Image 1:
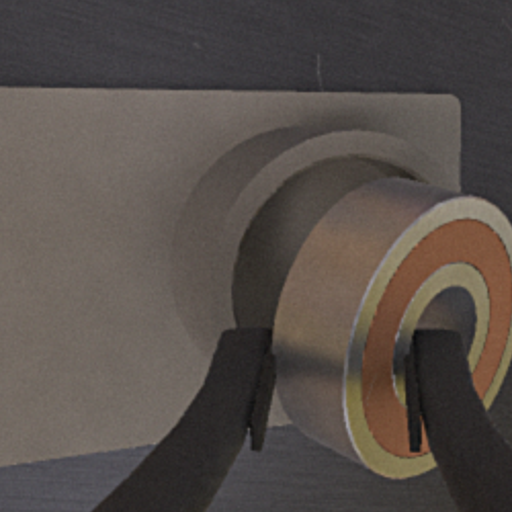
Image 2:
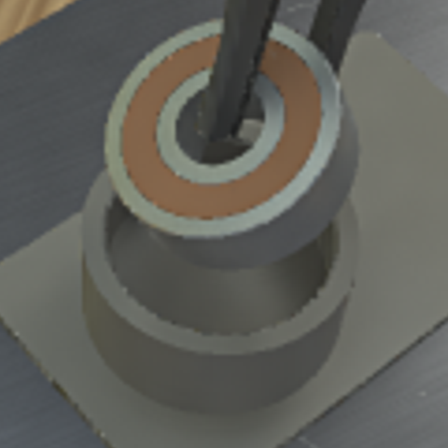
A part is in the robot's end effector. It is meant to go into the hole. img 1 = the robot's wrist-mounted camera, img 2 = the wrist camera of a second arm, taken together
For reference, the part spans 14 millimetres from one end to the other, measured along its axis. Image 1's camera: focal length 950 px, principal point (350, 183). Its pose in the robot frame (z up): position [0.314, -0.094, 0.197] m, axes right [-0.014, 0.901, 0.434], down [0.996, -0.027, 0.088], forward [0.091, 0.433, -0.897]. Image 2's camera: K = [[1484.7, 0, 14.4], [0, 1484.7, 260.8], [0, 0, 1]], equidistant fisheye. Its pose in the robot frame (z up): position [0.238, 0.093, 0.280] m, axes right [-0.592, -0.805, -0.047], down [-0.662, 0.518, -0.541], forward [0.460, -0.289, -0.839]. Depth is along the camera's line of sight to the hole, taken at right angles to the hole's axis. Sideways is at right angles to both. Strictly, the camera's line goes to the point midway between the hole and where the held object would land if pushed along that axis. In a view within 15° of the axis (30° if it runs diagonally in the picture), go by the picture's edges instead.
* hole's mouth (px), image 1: (353, 281)
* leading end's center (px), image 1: (372, 311)
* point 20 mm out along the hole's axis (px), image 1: (409, 304)
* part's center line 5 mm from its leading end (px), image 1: (396, 320)
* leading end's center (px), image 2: (243, 159)
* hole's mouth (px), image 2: (221, 231)
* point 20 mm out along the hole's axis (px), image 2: (229, 168)
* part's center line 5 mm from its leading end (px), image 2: (235, 147)
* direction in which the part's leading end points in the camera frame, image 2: [0.42, 0.39, 0.82]
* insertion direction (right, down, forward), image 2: [0.05, 0.54, 0.84]
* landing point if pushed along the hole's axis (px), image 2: (236, 213)
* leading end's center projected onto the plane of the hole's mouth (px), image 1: (328, 290)
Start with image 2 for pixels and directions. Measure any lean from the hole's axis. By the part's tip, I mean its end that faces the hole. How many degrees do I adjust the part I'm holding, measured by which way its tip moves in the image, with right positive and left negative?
-20°
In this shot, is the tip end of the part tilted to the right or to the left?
It's tilted to the right.
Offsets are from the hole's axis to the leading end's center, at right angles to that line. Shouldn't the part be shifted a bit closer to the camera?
Yes
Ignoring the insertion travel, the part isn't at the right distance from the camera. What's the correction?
Bring it closer to the camera.
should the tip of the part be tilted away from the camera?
no
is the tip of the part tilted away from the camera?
yes
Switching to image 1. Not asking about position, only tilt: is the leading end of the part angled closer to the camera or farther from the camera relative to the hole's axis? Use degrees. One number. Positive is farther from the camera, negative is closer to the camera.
-23
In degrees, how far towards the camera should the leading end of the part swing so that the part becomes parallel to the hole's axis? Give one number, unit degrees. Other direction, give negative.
-23
